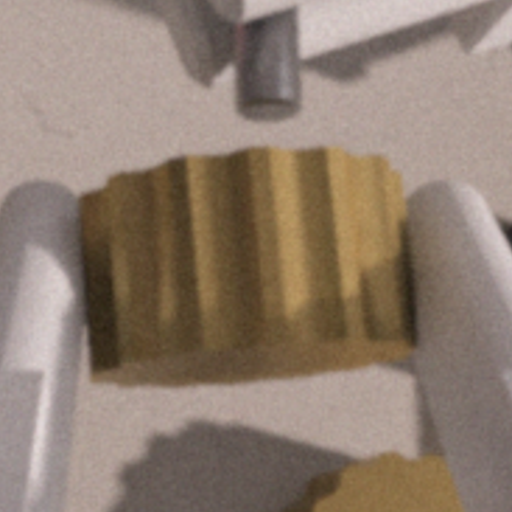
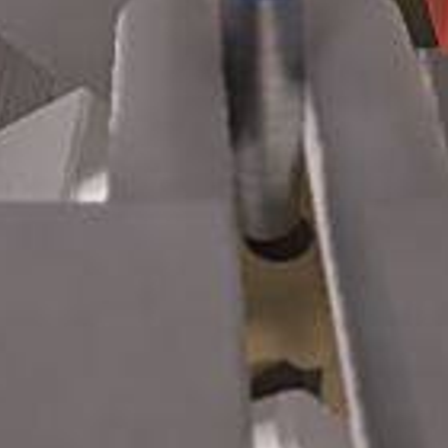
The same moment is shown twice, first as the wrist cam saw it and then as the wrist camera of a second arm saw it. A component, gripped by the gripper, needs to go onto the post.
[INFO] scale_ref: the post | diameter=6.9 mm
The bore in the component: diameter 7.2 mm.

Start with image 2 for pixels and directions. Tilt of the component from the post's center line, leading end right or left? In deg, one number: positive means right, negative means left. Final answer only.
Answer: 1
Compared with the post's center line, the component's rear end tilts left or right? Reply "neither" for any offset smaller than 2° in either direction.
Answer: neither
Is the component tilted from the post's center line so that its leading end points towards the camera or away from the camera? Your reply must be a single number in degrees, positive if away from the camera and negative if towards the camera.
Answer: 5
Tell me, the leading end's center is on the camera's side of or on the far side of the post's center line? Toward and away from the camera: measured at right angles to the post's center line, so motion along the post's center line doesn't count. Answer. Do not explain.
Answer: Far side
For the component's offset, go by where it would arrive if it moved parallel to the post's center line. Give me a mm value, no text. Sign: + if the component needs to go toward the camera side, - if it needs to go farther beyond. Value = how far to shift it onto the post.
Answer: 3
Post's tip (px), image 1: (268, 113)
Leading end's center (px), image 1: (237, 194)
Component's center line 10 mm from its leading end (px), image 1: (246, 291)
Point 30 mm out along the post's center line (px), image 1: (273, 410)
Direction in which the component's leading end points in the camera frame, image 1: [-0.08, -0.98, 0.20]
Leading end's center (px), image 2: (278, 234)
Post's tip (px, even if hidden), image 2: (264, 212)
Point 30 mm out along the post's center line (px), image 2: (266, 367)
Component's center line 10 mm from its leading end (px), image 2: (277, 293)
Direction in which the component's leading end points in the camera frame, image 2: [-0.05, -0.70, -0.71]
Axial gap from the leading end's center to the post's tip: 8 mm
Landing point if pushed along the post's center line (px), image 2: (278, 187)
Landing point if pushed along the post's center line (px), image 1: (236, 116)
